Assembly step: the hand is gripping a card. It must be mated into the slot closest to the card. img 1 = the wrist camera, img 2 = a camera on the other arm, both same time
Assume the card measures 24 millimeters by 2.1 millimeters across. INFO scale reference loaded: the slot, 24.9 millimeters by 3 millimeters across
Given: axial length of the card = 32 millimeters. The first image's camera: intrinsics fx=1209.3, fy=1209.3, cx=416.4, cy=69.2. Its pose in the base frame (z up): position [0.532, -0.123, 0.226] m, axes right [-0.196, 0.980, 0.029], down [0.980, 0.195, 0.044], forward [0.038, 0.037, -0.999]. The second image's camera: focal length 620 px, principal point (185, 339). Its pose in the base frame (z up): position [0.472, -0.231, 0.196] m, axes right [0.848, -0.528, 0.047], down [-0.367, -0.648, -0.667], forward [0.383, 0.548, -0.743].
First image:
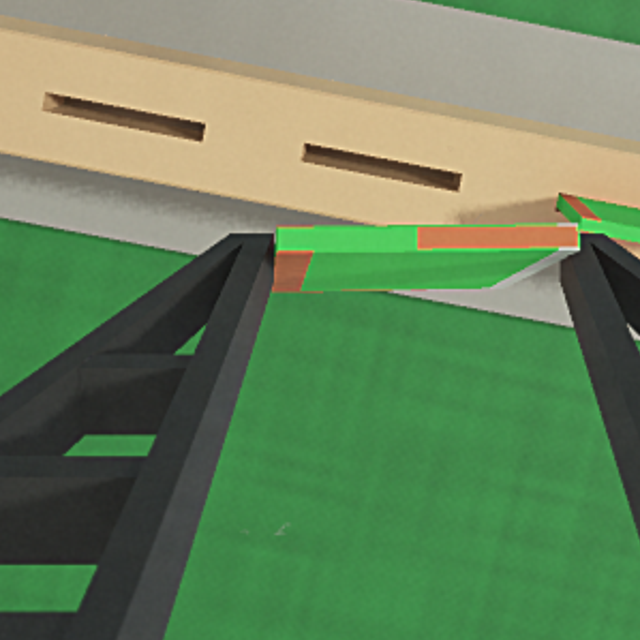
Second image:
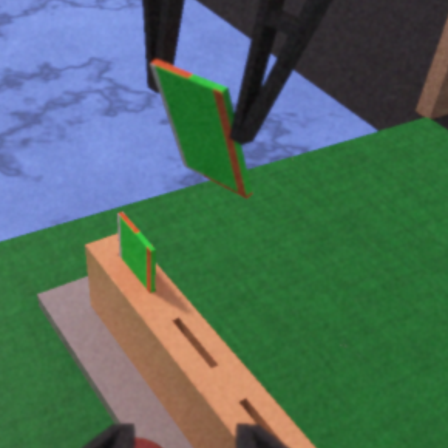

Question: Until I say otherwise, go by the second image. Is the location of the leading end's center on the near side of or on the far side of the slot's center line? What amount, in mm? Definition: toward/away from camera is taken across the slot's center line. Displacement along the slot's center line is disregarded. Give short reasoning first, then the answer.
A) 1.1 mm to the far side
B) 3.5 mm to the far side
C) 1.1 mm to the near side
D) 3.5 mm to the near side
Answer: Leading end at (216, 180), slot at (194, 342)
Gap along the axis ≈ 61.5 mm
Pushed straight in, it lands at (201, 335)
Its miss has a component of 7.6 px to the far side
Scale that way ≈ 2.19 px/mm
Offset = 7.6 / 2.19 = 3.5 mm
=> B
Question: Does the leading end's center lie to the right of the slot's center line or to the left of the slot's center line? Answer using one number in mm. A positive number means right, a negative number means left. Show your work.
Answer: Leading end at (216, 180), slot at (194, 342)
Gap along the axis ≈ 61.5 mm
Pushed straight in, it lands at (201, 335)
Its miss has a component of 6.3 px right
Scale that way ≈ 2.95 px/mm
Offset = 6.3 / 2.95 = 2.1 mm
=> +2.1
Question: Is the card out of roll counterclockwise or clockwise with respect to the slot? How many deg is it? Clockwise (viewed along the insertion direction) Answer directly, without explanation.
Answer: 11° counterclockwise
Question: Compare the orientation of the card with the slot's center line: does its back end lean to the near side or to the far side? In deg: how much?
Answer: 10° to the near side
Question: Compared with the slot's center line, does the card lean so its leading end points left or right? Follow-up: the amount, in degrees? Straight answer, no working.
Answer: 16° right
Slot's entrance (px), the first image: (381, 167)
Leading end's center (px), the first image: (388, 280)
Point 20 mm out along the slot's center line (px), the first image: (381, 185)
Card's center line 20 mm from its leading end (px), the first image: (411, 256)
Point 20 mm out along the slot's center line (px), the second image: (198, 299)
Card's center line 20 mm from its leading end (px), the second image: (199, 118)
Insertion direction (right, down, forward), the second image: [-0.05, 0.67, 0.74]
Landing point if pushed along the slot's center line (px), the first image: (386, 193)
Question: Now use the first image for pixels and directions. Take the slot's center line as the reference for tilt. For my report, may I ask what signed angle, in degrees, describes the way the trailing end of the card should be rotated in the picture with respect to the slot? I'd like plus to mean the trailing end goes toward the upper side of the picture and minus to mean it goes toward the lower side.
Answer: -18°
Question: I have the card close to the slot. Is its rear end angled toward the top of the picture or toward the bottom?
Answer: Top
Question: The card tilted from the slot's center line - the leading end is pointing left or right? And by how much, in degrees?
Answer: 6° left
